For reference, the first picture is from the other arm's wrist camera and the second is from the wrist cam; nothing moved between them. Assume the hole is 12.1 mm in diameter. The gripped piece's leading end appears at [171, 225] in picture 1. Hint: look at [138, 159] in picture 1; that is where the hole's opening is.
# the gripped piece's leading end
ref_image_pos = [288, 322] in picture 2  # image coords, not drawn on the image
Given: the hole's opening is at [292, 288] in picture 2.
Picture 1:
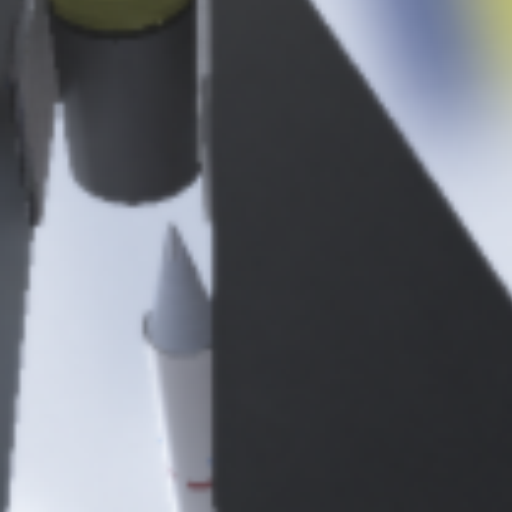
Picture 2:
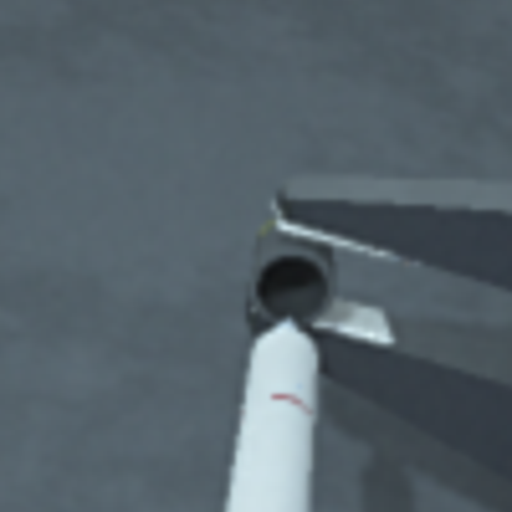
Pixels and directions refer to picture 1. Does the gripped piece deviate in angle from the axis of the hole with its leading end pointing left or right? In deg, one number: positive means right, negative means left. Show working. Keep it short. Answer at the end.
Leading end at [171, 225]
50 mm back along its center line: [203, 473]
If it were straight, that would be at [193, 477]
The difference has a component of 10.5 px right
At about 7.37 px/mm, that's 10.5 / 7.37 = 1.4 mm
Its rear end leans asin(1.4 / 50) = 2° that way, so its leading end points left
Answer: -2
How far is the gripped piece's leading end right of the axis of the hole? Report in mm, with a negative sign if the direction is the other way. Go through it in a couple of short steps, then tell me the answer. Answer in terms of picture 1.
Leading end at [171, 225], hole at [138, 159]
Gap along the axis ≈ 10.0 mm
Pushed straight in, it lands at [166, 160]
Its miss has a component of 27.8 px right
Scale that way ≈ 9.49 px/mm
Offset = 27.8 / 9.49 = 2.9 mm
Answer: 2.9
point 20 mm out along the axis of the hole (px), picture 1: [150, 283]
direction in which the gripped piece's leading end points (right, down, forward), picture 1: [-0.05, -0.76, -0.64]
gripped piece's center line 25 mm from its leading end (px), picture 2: [282, 376]
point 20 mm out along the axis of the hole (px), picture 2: [290, 324]
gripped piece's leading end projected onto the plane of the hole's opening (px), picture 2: [289, 305]
